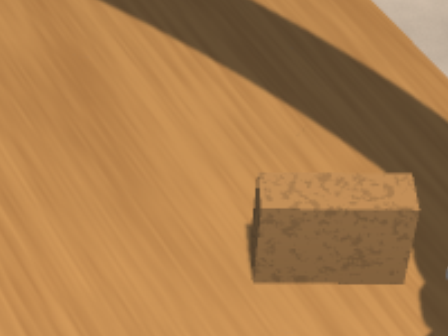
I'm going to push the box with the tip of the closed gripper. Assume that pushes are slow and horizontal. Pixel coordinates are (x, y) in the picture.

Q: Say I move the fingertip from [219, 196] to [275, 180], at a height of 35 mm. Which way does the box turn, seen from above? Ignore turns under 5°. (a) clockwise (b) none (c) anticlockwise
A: a
